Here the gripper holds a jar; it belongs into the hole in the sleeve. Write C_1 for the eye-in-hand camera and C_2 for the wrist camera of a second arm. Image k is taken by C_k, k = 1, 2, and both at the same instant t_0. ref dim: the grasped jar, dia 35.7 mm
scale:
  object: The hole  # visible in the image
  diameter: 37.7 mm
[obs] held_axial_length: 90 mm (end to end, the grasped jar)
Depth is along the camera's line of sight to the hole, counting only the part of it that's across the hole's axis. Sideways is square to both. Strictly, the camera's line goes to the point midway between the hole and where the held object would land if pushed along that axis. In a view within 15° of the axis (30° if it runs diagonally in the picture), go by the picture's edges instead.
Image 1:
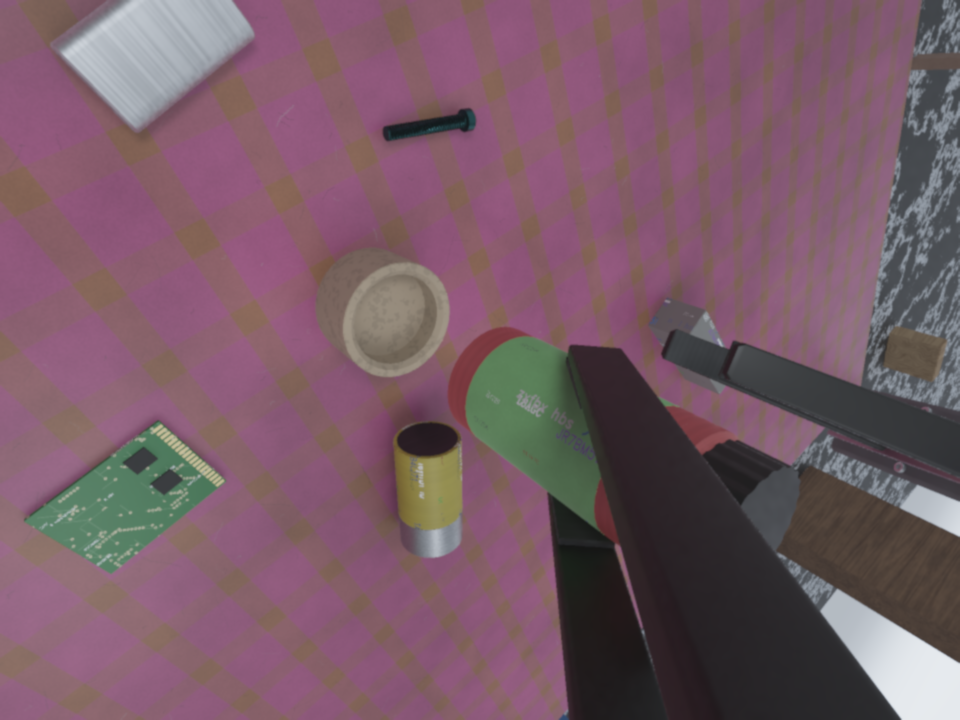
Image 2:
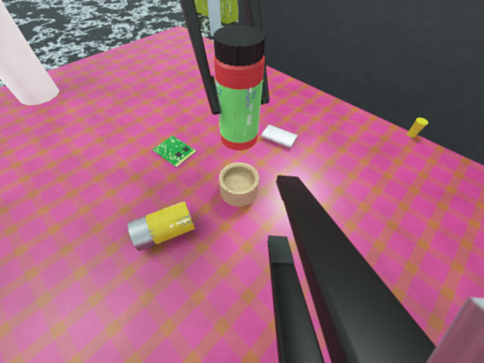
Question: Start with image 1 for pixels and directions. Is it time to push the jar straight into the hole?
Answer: Yes. It's lined up and straight, so slide it straight in.
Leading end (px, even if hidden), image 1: (490, 377)
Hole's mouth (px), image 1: (399, 321)
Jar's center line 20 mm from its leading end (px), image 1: (531, 402)
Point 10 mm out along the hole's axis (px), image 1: (412, 329)
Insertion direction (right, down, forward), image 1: [-0.59, -0.35, 0.73]
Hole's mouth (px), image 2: (239, 177)
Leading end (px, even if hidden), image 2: (239, 138)
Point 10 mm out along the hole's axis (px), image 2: (239, 172)
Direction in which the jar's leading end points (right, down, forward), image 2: [-0.01, 0.58, 0.81]
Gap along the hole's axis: 60.8 mm
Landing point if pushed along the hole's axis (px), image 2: (239, 177)
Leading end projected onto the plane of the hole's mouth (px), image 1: (399, 321)
